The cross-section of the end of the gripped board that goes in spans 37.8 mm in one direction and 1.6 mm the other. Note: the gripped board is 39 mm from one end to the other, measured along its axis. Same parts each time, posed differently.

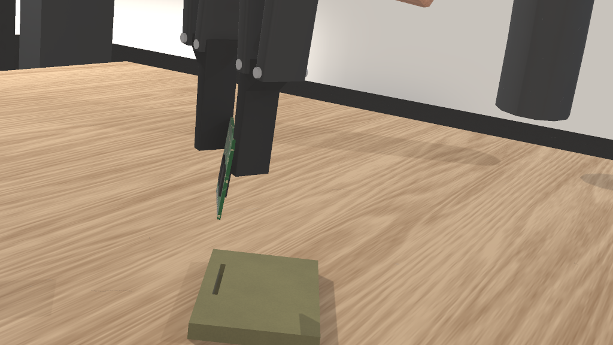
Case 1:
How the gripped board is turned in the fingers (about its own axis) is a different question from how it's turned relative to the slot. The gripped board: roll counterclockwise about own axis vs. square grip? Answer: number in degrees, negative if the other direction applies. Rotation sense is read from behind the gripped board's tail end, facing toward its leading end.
-26

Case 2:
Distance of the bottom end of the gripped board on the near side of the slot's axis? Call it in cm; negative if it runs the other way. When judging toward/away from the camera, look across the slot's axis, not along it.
0.0
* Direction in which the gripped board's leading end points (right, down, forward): [-0.22, 0.93, 0.30]

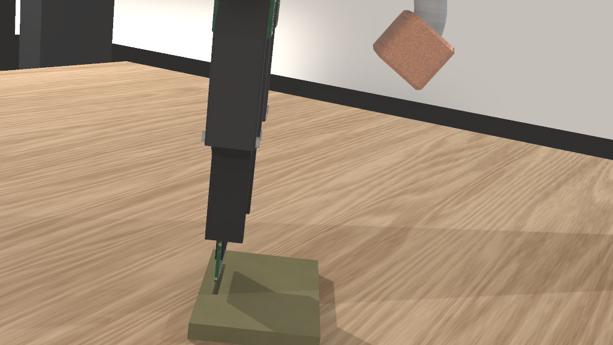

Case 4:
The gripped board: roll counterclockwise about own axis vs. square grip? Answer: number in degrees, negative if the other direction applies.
0

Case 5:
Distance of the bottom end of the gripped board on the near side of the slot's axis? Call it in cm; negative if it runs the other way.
0.0
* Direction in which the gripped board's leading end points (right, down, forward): [-0.12, 0.96, 0.25]

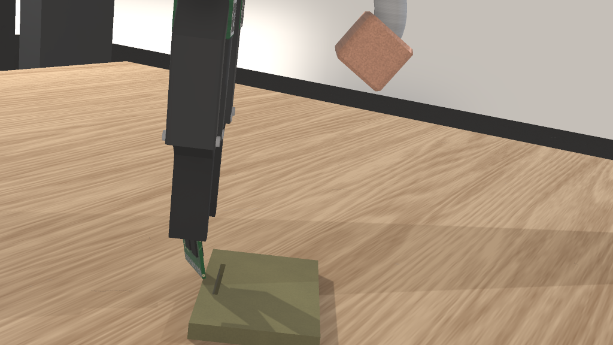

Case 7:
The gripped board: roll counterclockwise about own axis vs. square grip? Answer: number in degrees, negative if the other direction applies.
+21

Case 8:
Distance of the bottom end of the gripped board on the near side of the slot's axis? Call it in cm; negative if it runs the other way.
-0.2
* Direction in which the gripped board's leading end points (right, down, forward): [0.10, 0.98, 0.19]

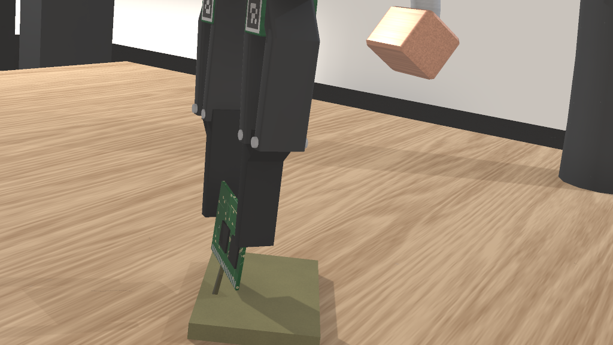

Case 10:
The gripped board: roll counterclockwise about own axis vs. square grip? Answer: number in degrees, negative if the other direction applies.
0

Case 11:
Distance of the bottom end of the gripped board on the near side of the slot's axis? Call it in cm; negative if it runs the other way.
+0.2
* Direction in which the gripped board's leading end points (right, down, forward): [-0.18, 0.90, 0.40]
